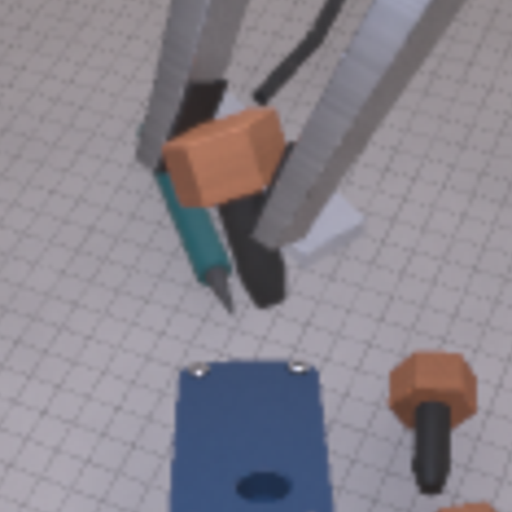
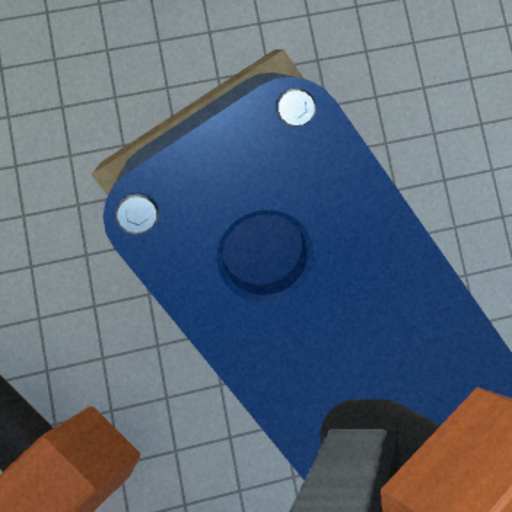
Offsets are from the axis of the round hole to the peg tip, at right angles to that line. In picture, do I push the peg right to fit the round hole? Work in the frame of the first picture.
No

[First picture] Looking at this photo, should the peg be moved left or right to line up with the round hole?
It should be moved left.

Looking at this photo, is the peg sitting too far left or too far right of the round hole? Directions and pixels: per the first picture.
It's sitting too far right.

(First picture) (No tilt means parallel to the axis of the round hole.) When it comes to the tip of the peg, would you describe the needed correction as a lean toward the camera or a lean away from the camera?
Away

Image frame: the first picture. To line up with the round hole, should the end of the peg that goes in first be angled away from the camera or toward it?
away

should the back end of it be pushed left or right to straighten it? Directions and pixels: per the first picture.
right

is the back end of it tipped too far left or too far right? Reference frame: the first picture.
left

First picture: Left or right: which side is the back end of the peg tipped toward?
Left

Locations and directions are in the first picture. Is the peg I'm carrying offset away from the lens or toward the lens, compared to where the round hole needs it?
It's offset away from the lens.
